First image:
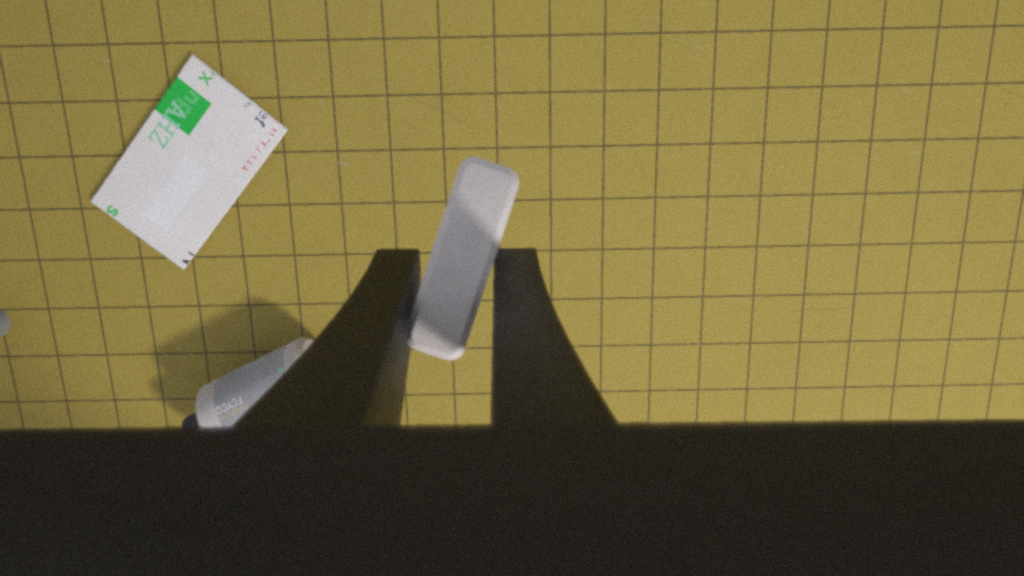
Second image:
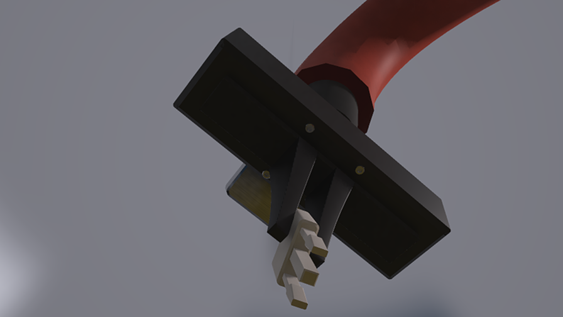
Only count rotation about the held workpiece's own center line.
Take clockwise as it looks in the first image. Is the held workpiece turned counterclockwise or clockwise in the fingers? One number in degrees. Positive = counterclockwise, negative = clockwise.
-19
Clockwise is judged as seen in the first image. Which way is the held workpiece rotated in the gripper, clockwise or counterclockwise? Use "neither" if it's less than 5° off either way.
clockwise
